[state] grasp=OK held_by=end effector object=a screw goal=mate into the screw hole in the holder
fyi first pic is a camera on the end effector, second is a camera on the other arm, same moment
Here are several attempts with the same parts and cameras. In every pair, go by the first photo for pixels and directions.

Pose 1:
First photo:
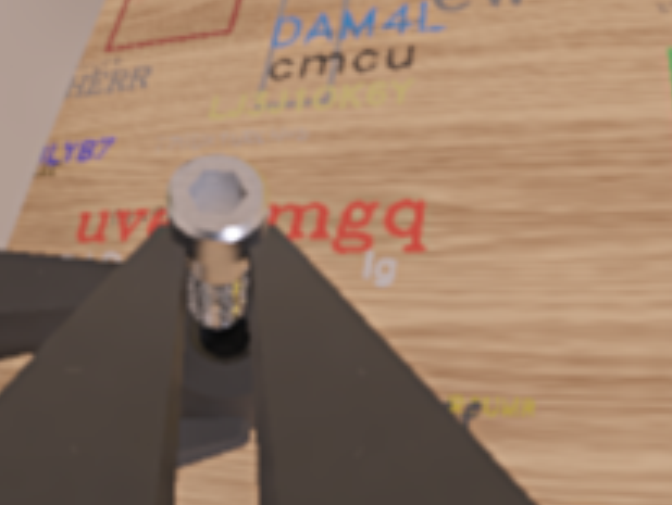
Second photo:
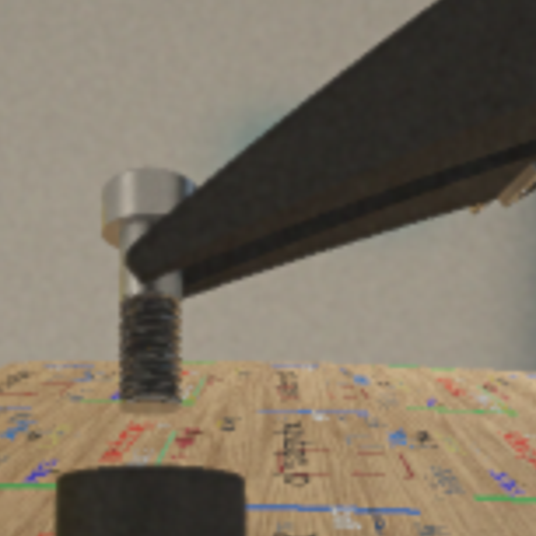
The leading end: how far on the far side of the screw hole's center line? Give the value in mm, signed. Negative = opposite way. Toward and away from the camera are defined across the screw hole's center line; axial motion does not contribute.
0

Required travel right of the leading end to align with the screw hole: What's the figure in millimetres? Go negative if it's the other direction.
2

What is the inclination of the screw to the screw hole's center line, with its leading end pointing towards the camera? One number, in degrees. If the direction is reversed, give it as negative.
0.0

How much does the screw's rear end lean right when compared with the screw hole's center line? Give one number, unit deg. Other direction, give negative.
0.0

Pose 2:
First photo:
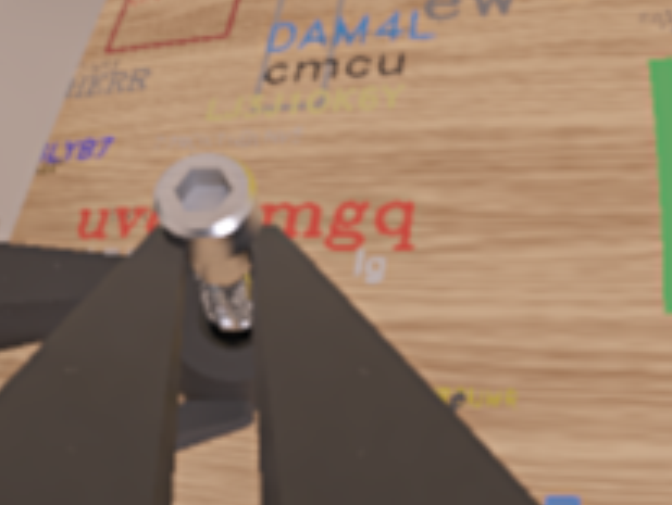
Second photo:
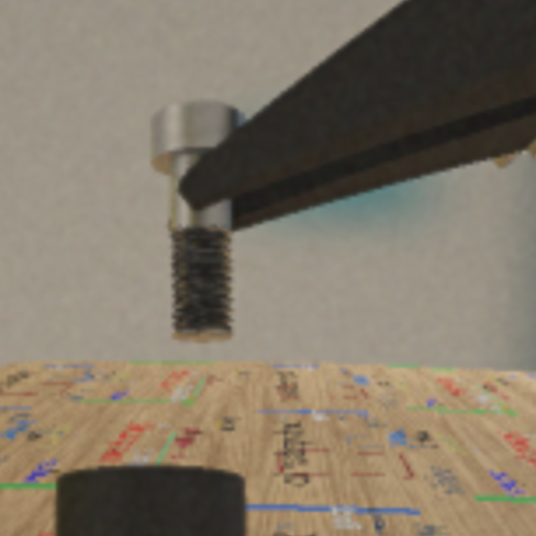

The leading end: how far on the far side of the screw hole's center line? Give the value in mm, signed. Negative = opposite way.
-8

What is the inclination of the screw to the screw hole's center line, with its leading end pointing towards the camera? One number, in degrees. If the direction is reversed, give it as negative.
0.7

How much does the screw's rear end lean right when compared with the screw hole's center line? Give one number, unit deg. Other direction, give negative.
-9.5

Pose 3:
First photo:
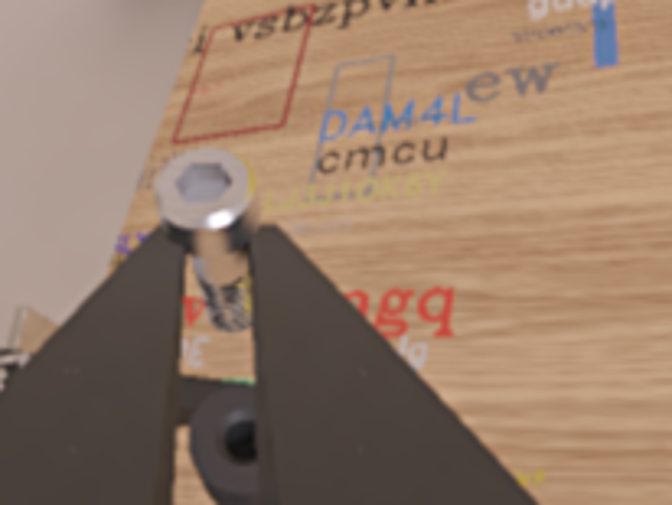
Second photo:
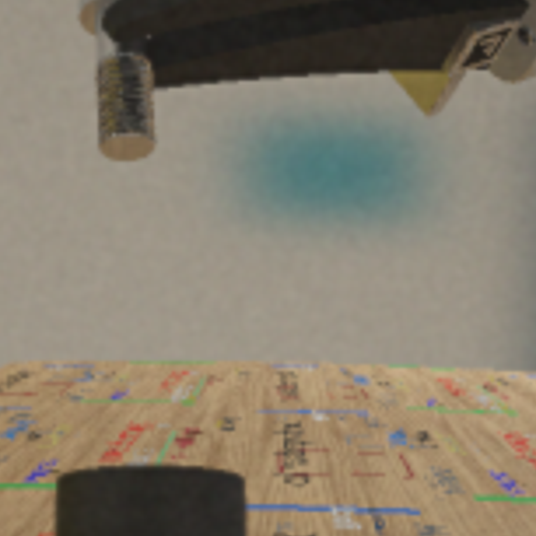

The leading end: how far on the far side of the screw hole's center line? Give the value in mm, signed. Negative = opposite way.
3

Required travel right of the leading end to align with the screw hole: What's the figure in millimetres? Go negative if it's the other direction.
-4

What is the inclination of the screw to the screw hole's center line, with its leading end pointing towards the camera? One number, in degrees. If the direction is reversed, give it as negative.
2.9

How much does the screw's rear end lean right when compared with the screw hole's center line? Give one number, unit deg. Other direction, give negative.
-0.7

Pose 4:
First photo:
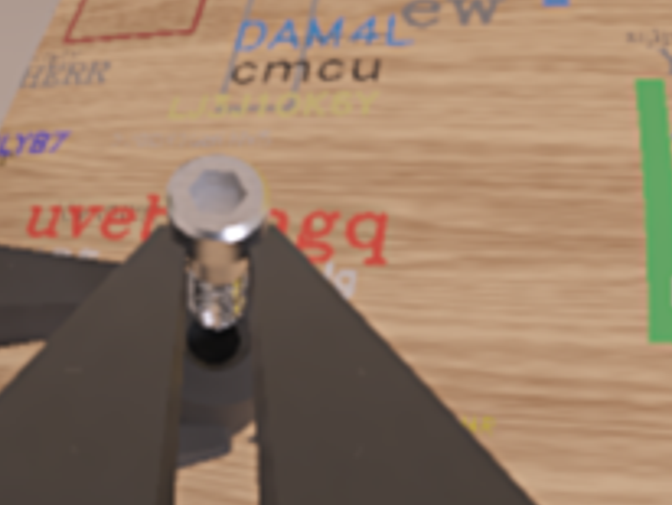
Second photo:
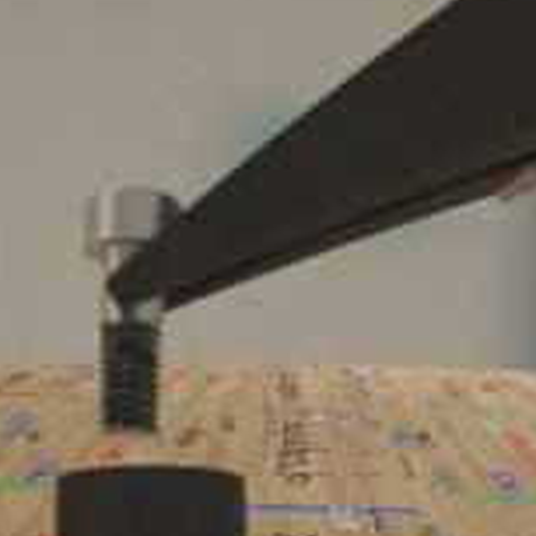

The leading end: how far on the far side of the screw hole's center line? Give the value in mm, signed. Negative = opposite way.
3

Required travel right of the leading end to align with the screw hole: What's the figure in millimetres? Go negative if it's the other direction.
1

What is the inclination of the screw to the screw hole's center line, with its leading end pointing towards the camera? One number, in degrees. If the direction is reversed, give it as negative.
-1.6

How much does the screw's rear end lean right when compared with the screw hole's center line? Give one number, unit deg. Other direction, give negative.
-6.1

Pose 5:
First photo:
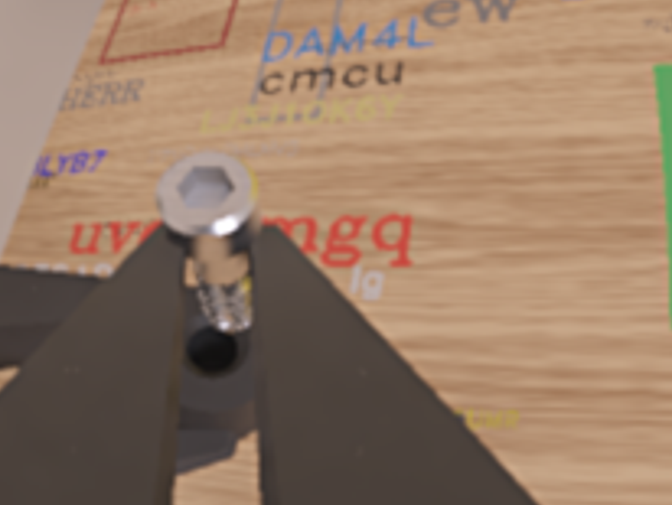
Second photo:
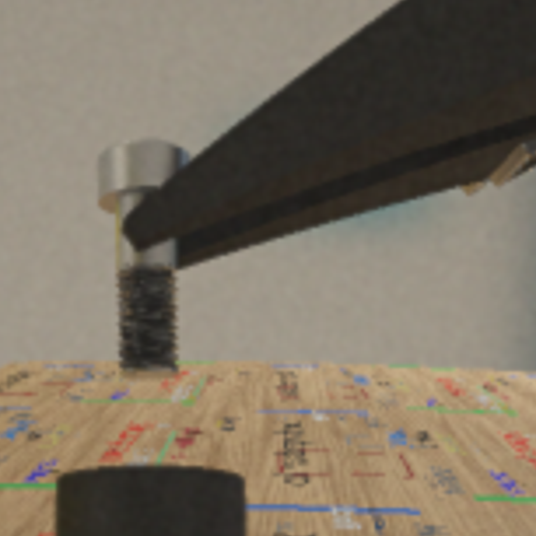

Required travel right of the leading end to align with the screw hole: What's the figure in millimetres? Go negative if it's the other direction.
-3

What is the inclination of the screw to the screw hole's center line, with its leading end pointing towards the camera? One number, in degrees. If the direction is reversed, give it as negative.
1.8

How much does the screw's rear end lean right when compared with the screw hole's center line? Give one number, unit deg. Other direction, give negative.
-7.4

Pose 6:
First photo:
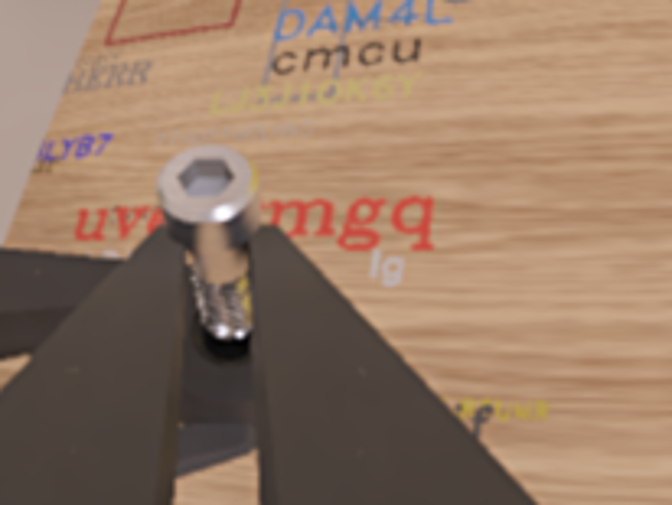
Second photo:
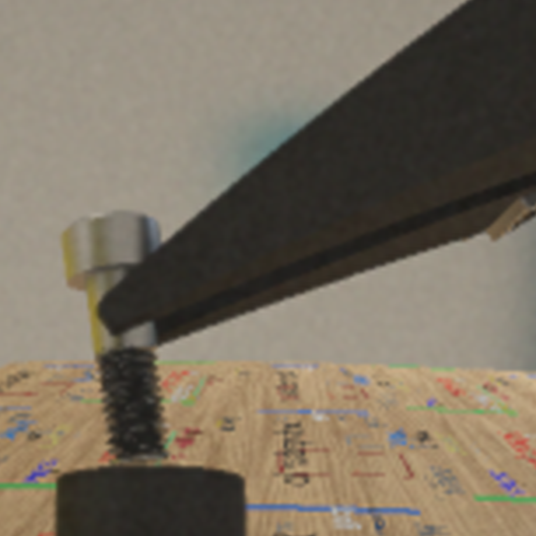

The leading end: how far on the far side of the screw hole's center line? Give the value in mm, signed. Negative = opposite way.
2

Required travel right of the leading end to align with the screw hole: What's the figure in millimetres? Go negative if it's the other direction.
0

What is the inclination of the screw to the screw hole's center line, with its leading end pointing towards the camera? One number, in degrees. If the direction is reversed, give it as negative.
7.8

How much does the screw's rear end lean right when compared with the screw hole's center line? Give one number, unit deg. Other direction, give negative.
-6.6
